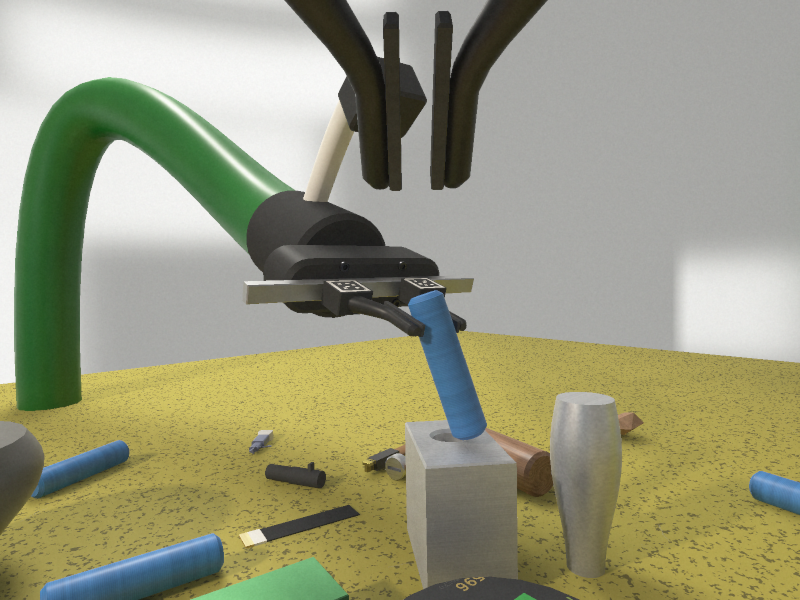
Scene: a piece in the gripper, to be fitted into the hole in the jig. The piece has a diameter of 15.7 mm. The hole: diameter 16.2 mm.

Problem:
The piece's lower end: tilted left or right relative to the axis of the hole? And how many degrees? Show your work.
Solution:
Lower end at [471, 434]
50 mm back along its center line: [433, 324]
If it were straight, that would be at [469, 317]
The difference has a component of 35.5 px left
At about 2.37 px/mm, that's 35.5 / 2.37 = 15.0 mm
Its tail end leans asin(15.0 / 50) = 17° that way, so its lower end points right
Final answer: Right, 17 degrees
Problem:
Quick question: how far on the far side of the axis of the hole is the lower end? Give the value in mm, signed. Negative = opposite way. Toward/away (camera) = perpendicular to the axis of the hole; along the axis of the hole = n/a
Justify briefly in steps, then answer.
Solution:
Lower end at [471, 434], hole at [450, 435]
Gap along the axis ≈ 3.2 mm
Pushed straight in, it lands at [471, 441]
Its miss has a component of 6.0 px toward the camera
Scale that way ≈ 0.73 px/mm
Offset = 6.0 / 0.73 = 8.2 mm
Final answer: -8.2
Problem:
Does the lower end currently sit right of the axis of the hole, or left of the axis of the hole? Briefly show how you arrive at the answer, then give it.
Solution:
Lower end at [471, 434], hole at [450, 435]
Gap along the axis ≈ 3.2 mm
Pushed straight in, it lands at [471, 441]
Its miss has a component of 20.3 px right
Scale that way ≈ 2.29 px/mm
Offset = 20.3 / 2.29 = 8.9 mm
Final answer: Right
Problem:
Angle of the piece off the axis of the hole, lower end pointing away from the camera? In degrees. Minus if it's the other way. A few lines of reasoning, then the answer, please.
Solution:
If it were straight, the piece would be seen about 73° from end-on
It's seen about 70° from end-on
Its tail end leans 73 - 70 = 3° toward the camera, so its lower end points away from the camera
Final answer: +3
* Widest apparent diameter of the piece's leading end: 27 px
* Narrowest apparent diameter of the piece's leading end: 9 px
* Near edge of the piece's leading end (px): [471, 438]
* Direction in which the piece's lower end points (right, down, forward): [0.32, 0.94, 0.05]
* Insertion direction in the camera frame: [0.02, 1.00, 0.05]
